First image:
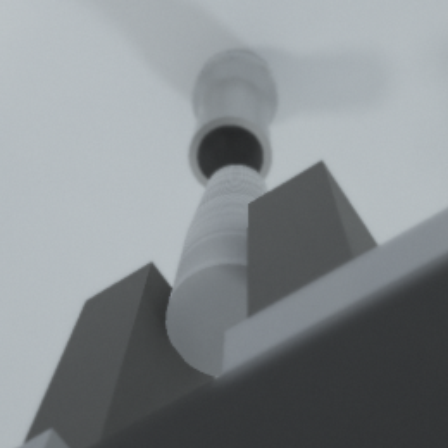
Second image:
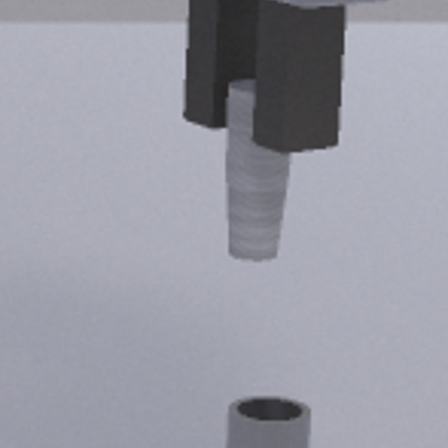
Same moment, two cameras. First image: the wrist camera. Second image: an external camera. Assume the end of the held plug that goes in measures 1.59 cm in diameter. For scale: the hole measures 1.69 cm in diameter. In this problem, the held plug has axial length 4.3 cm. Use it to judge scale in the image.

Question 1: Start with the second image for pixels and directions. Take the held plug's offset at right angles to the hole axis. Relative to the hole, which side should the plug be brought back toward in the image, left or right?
Right
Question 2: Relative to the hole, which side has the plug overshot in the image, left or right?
Left
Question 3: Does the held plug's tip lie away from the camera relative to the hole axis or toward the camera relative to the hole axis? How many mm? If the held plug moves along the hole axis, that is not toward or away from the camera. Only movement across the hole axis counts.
1.8 mm away
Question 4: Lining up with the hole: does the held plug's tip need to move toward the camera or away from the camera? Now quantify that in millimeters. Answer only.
1.8 mm toward
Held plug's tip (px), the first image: (236, 194)
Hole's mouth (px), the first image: (230, 157)
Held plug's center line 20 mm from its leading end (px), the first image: (234, 242)
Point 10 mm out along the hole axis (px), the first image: (229, 170)
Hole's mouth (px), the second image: (269, 409)
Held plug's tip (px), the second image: (253, 254)
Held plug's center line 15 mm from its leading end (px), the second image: (256, 196)
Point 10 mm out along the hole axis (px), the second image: (272, 371)
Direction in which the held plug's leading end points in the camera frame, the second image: [-0.06, 0.98, 0.17]
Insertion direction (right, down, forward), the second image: [-0.06, 0.98, 0.17]
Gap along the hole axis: 39.6 mm
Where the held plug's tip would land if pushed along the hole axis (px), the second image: (244, 406)
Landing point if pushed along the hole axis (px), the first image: (239, 133)
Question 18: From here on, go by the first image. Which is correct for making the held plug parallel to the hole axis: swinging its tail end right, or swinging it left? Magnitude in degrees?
0 degrees
